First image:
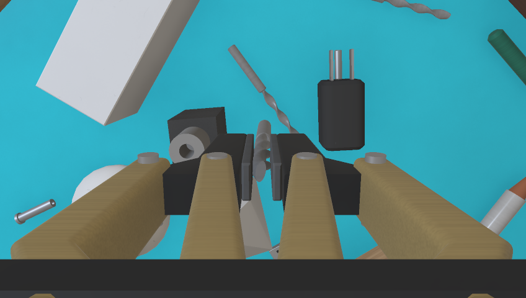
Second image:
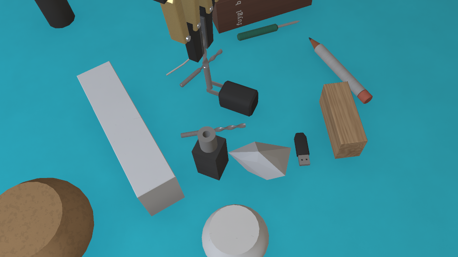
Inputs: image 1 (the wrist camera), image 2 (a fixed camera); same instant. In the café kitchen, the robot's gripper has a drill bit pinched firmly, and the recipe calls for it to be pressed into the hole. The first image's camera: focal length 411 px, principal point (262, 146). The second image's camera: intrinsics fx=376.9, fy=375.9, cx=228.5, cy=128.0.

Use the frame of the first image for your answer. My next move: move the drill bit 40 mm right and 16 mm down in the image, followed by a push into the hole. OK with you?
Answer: Not yet. That move goes the wrong way. Move the drill bit 40 mm left and 16 mm down in the image. Then slide it straight in.
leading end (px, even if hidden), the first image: (264, 126)
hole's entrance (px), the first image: (186, 151)
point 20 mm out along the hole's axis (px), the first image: (178, 160)
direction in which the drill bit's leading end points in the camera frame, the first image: [0.02, -0.20, 0.98]
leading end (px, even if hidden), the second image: (209, 87)
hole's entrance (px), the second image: (206, 134)
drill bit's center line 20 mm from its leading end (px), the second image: (207, 75)
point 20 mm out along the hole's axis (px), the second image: (204, 123)
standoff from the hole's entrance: 19 mm
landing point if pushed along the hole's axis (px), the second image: (211, 98)
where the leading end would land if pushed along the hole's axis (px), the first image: (264, 120)
